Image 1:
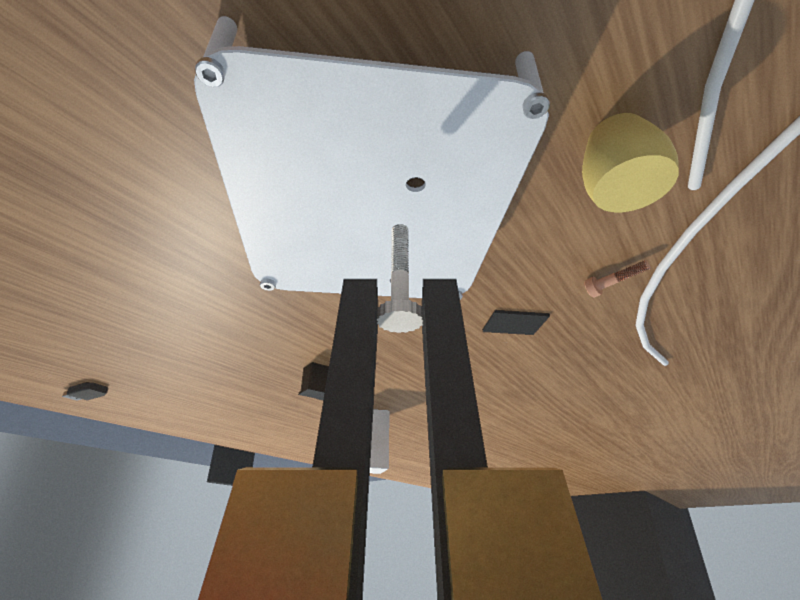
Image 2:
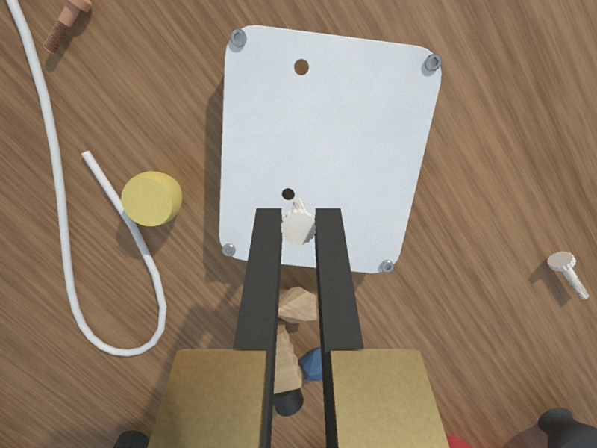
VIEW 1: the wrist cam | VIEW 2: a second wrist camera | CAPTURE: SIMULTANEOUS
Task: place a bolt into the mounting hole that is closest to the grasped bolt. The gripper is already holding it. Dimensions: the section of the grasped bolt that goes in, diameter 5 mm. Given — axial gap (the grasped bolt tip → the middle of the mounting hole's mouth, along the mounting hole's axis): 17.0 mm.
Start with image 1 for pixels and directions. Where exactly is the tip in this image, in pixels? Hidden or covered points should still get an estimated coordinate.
x=400, y=228
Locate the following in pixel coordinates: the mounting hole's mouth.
x=415, y=184
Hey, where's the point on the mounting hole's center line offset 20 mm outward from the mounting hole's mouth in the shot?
x=417, y=235
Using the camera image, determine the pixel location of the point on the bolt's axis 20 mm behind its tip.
x=400, y=287
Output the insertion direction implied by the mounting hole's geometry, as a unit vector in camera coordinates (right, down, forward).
[0.00, -0.86, 0.51]
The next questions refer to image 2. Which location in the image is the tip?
x=298, y=203
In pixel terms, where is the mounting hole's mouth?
x=288, y=194
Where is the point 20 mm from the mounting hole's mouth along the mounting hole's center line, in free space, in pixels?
x=286, y=206
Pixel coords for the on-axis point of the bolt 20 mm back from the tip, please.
x=298, y=218
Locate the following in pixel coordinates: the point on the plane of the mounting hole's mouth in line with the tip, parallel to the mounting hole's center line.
x=298, y=193
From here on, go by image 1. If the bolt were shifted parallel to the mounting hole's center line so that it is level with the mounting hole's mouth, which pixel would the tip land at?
x=400, y=186
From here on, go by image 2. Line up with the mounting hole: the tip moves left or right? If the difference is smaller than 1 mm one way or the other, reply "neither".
left
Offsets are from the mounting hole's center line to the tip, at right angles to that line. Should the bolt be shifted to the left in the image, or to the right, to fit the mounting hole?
It should be shifted to the left.
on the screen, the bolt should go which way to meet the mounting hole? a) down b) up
a
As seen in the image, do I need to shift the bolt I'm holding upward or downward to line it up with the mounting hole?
downward
